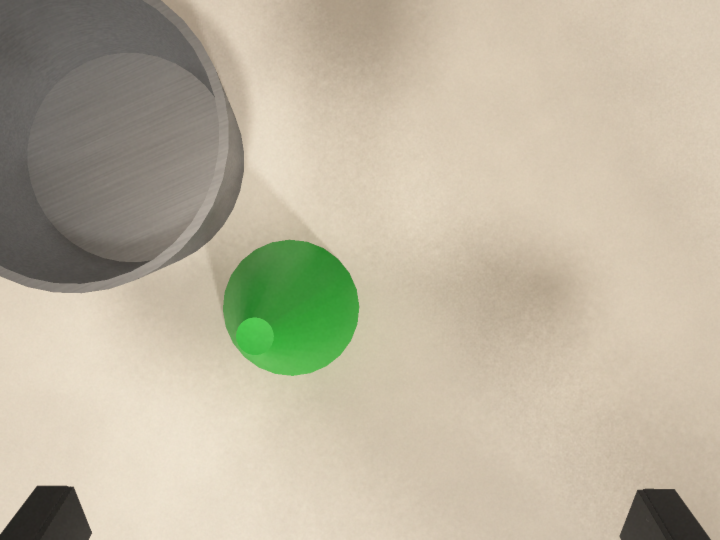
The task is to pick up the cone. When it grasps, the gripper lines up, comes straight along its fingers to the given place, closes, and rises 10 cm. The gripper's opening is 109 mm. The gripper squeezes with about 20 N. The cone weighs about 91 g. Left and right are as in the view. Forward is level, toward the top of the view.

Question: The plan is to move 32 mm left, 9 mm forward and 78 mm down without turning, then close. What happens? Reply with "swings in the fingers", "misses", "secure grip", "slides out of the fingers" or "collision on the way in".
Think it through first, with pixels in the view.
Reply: Open fingertips: (119, 371) and (419, 372)
Their height above the table: 55 mm
Way in: clear.
The fingers overlap it by 3 mm from their tips.
They meet a corner or a slope.
That's too steep for friction to hold.
Answer: slides out of the fingers
